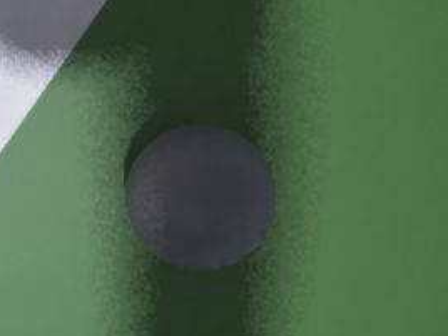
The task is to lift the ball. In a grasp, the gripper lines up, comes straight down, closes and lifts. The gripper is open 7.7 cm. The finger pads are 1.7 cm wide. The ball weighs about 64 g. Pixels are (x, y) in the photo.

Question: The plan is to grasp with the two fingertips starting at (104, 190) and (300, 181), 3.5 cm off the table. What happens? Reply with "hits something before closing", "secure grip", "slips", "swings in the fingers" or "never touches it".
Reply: secure grip
